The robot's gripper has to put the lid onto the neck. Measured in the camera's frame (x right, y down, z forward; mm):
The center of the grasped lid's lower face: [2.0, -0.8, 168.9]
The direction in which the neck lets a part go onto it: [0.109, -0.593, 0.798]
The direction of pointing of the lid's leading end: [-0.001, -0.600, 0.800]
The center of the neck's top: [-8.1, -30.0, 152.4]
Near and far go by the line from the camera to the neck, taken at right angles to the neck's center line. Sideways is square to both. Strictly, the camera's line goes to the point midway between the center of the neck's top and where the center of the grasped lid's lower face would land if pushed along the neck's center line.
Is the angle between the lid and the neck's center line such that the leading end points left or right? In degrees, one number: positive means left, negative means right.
6
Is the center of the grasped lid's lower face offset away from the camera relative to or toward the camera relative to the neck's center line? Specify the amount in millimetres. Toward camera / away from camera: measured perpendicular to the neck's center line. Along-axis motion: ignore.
away, 30.3 mm
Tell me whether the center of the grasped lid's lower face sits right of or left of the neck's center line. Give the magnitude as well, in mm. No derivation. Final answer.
right, 17.3 mm
